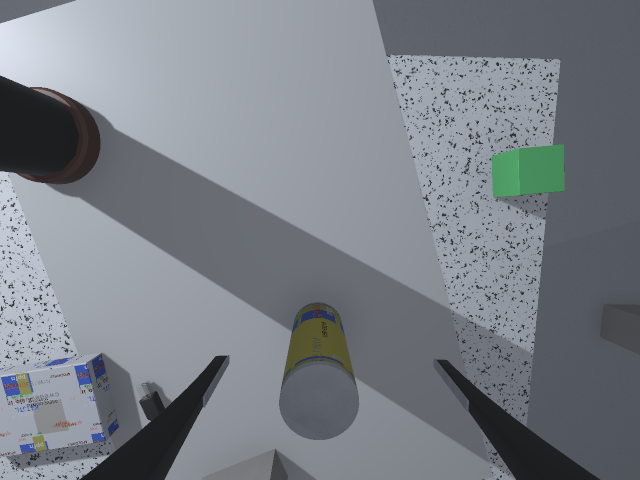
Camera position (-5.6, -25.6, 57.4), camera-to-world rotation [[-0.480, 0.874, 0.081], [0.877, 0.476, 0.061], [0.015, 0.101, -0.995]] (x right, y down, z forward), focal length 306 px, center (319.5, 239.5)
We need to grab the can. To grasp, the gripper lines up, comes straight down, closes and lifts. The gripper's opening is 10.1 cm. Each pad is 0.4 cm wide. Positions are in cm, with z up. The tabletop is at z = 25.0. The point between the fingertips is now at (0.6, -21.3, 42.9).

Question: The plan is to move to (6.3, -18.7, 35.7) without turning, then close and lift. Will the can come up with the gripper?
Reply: Yes.

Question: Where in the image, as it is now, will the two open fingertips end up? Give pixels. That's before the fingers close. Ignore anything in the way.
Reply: (252, 392) and (387, 395)

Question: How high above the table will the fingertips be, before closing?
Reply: 10.7 cm
